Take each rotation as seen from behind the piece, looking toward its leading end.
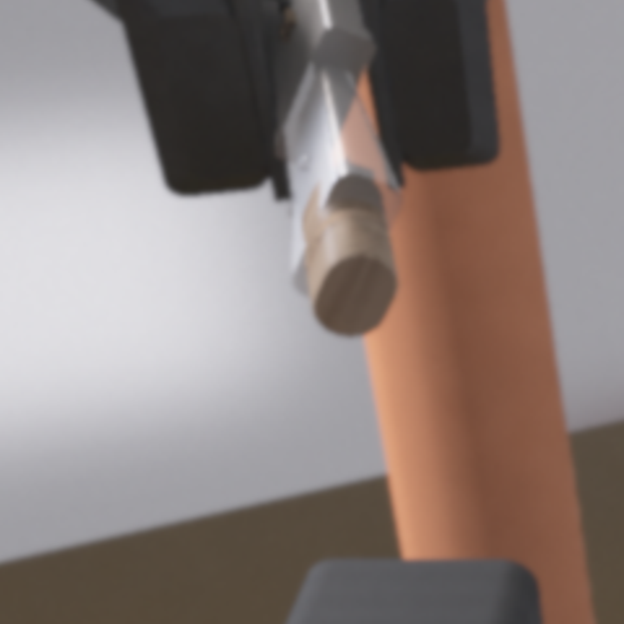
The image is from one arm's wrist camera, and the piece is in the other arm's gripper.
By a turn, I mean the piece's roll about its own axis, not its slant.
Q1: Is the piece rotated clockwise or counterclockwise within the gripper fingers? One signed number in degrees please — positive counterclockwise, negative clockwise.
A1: 29
